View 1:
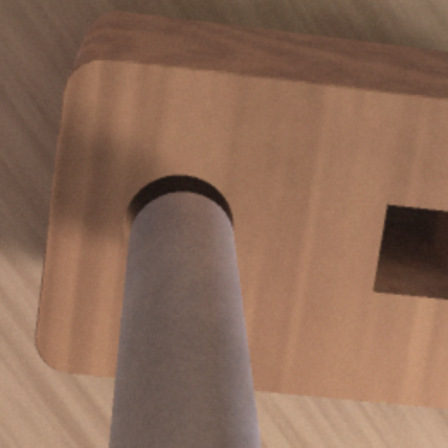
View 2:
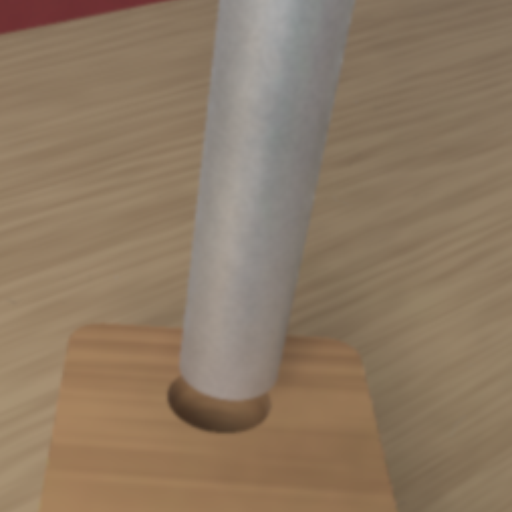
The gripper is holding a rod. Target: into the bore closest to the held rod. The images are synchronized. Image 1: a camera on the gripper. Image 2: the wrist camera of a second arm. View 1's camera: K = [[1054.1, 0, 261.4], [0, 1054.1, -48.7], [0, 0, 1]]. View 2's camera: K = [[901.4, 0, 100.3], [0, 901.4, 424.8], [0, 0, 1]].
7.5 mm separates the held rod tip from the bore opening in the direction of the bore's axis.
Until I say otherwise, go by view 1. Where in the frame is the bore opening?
(178, 227)

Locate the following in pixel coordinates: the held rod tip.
(181, 241)

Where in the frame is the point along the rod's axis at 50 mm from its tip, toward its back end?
(184, 427)

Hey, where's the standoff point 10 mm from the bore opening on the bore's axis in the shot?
(177, 253)

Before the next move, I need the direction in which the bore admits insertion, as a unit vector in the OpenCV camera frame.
[-0.06, -0.16, 0.98]

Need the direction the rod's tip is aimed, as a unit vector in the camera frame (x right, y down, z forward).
[-0.08, -0.16, 0.98]

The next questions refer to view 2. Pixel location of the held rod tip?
(228, 368)

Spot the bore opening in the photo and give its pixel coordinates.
(218, 399)

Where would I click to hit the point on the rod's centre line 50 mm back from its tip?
(273, 84)

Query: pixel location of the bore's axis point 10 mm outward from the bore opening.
(225, 354)

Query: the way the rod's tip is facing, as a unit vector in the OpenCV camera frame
[-0.03, 0.74, 0.67]

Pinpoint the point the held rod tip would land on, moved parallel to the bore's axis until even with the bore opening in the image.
(223, 401)

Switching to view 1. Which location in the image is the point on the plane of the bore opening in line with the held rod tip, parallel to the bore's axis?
(182, 222)

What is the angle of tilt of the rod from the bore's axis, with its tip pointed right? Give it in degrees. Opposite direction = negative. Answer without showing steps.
-1.1

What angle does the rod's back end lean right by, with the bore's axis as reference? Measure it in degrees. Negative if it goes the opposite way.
+1.1

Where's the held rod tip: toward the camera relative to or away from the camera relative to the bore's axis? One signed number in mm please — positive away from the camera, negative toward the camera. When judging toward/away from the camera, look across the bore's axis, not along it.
-1

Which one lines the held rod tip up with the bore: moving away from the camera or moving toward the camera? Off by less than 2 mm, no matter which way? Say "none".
none
